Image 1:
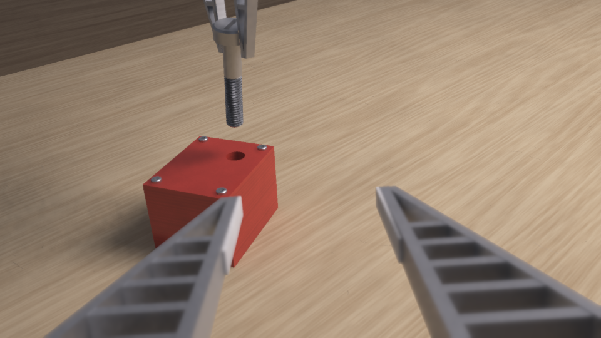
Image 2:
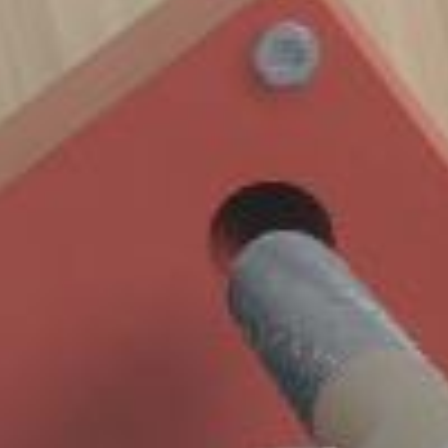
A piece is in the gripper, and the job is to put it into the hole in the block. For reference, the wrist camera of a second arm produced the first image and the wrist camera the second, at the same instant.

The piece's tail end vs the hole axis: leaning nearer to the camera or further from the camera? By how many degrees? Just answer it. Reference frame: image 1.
9.8° nearer
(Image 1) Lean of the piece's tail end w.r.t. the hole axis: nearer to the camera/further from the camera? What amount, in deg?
9.8° nearer
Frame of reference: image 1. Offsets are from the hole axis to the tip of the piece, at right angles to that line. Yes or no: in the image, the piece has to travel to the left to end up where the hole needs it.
Yes
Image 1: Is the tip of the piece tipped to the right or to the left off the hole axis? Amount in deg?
3.0° left
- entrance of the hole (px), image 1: x=235, y=156
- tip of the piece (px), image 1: x=234, y=123
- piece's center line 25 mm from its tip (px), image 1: x=233, y=85
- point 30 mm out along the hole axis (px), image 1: x=230, y=109
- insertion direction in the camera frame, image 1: [0.04, 0.87, 0.49]
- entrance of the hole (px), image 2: x=271, y=242
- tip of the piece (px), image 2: x=282, y=286
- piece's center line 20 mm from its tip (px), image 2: x=341, y=362
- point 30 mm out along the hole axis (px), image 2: x=285, y=336
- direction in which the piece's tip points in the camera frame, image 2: [-0.29, -0.31, 0.91]
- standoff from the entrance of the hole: 21 mm
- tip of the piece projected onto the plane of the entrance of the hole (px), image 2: x=272, y=224
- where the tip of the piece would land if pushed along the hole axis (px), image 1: x=238, y=155
